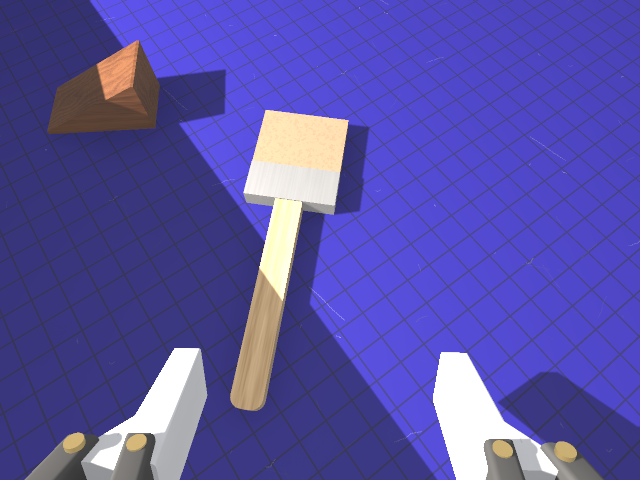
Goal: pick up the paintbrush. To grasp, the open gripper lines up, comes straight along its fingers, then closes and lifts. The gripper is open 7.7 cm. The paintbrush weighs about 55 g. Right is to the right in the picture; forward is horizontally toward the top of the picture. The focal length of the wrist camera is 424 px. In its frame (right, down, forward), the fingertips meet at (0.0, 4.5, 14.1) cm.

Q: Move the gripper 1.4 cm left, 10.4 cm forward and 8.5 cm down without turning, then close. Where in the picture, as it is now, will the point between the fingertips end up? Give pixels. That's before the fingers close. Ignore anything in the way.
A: (296, 214)

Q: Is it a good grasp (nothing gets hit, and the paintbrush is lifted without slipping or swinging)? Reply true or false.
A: false
